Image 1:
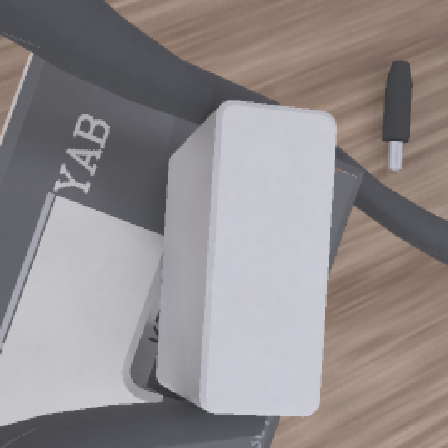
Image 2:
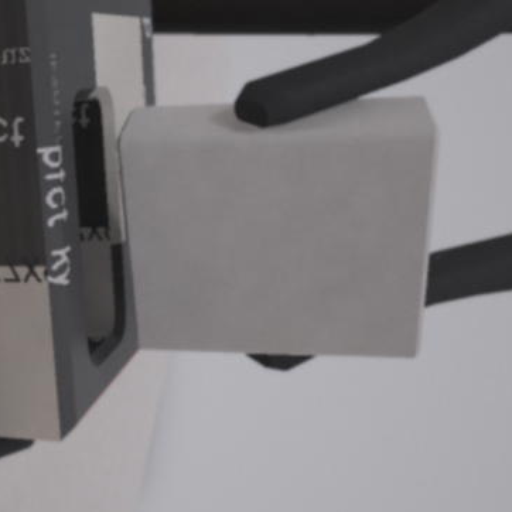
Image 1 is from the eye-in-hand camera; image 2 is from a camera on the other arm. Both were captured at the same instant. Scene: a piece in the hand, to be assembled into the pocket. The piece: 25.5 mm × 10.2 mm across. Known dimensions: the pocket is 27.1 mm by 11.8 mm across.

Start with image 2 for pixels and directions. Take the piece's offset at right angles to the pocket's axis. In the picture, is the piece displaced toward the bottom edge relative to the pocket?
Yes
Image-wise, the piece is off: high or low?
Low
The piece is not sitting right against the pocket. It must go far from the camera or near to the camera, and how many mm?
Near to the camera, by 2 mm.
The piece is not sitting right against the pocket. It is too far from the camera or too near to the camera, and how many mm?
Too far from the camera, by 2 mm.
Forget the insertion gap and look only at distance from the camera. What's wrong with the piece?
Too far from the camera.
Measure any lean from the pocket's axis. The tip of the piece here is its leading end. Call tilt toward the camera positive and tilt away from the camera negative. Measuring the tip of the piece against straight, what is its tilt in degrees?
+6°
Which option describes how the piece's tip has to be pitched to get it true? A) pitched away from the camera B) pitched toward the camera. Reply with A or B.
A
